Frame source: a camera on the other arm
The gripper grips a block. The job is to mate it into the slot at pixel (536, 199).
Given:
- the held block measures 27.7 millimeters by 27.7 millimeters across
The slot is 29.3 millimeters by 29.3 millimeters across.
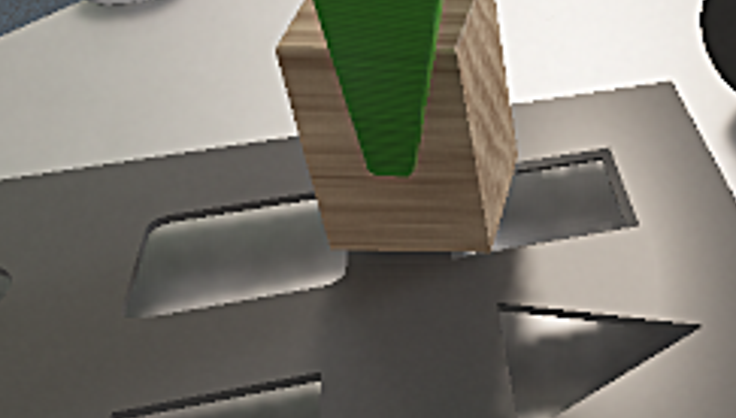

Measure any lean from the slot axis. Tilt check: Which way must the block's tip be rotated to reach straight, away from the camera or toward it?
The tip must be rotated 10° toward the camera.

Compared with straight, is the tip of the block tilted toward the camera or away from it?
The tip is tilted 10° away from the camera.

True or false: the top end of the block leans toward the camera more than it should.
True

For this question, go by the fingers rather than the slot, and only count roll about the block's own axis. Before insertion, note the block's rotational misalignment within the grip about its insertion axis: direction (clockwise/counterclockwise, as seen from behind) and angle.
Clockwise, 4°

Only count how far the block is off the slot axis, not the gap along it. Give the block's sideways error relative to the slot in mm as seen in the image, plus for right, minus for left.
-19 mm

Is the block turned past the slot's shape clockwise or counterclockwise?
clockwise
